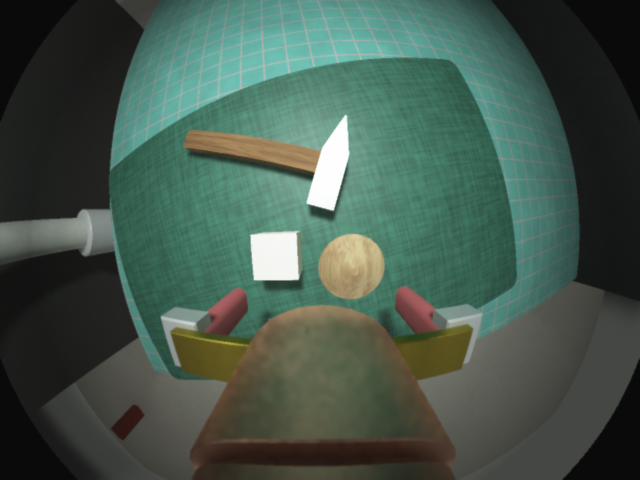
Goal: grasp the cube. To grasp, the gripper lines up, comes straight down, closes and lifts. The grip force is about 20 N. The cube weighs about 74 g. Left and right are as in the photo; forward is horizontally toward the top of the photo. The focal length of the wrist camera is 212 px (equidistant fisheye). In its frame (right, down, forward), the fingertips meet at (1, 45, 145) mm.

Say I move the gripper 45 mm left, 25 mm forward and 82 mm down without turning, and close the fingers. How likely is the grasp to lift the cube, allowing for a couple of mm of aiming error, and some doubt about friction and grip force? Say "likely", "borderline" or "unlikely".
likely

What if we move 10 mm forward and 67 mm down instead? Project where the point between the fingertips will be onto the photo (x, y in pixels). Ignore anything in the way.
(321, 268)

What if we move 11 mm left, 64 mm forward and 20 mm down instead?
(307, 213)

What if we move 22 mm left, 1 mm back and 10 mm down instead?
(291, 298)

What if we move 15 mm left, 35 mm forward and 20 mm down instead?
(301, 250)

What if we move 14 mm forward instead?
(321, 284)

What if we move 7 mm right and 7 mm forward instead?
(330, 293)

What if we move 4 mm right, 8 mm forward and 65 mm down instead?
(325, 271)

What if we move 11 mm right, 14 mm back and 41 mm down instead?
(332, 300)
